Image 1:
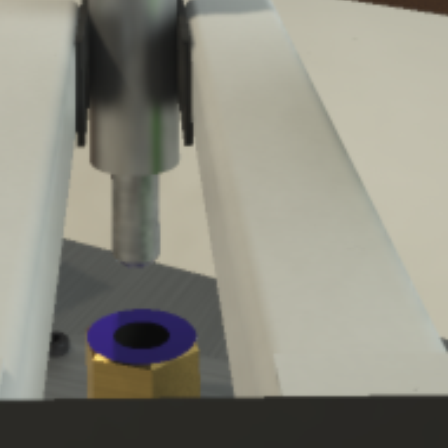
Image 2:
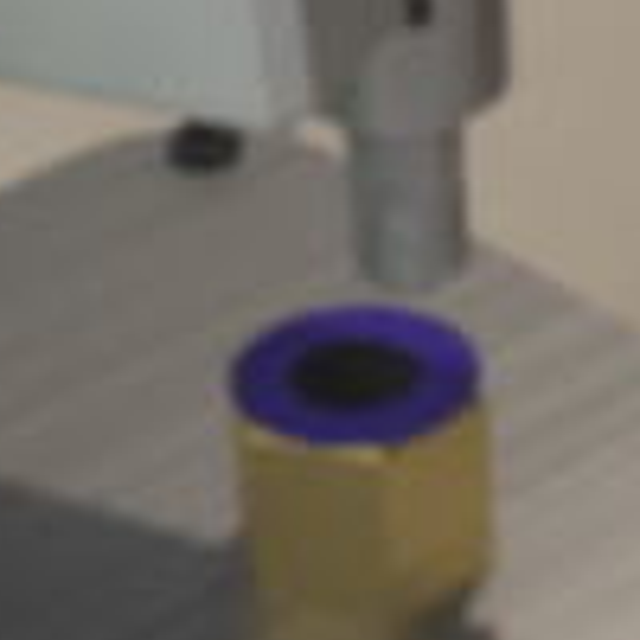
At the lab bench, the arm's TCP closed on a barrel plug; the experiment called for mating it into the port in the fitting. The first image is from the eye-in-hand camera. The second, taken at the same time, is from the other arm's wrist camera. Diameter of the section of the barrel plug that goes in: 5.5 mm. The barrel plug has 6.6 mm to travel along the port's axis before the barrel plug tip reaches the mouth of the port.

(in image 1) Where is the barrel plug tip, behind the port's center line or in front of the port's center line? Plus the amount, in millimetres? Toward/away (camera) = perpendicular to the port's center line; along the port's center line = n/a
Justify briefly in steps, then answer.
Image 1: tip at (136, 260), port at (141, 335)
Image 2: tip at (412, 273), port at (355, 375)
Let g be the gap along the axis, d the offset away from image 1's camera, and s the offset to the right in image 1
s ≈ -0.4 mm
In image 1 it looks 7.3 mm out along the axis: 0.91 g + 0.42 d = 7.3
In image 2 it looks 3.0 mm across the axis (right is positive): 0.86 d - 0.51 s = 3.0
Solving: g = 6.5 mm, d = 3.3 mm
Final answer: Behind, 3.3 mm

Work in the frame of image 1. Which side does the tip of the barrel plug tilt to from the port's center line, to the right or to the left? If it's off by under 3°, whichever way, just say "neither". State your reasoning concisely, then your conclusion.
Tip at (136, 260)
20 mm back along its center line: (133, 79)
If it were straight, that would be at (133, 79)
The difference has a component of 0.0 px to the left
At about 8.56 px/mm, that's 0.0 / 8.56 = 0.0 mm
Its tail end leans asin(0.0 / 20) = 0° that way
Final answer: neither

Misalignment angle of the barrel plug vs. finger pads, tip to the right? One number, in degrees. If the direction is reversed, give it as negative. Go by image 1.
0
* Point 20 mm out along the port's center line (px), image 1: (138, 147)
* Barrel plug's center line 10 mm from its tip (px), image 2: (400, 92)
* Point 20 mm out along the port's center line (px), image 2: (329, 17)
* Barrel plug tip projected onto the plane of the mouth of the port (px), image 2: (419, 386)
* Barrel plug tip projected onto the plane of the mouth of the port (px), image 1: (137, 321)
